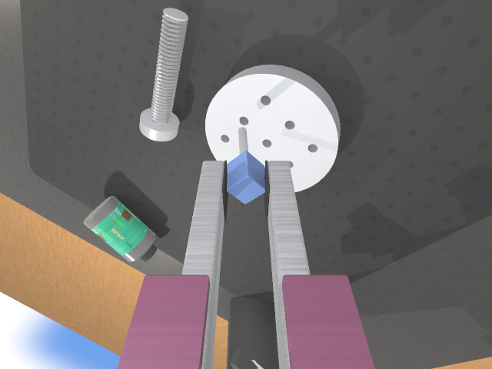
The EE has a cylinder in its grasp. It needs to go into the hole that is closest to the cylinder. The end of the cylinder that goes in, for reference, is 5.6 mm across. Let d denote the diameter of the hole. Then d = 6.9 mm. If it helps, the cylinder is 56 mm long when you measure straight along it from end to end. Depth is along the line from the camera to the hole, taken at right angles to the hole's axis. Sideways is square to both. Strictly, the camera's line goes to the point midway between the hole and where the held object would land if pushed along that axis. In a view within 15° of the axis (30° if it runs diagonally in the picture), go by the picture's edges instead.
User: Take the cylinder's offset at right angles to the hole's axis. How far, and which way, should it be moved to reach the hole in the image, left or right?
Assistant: 3 mm left
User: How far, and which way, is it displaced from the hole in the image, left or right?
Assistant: 3 mm right
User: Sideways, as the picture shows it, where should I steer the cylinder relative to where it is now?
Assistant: Further left
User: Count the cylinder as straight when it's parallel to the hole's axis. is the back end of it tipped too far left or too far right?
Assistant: right
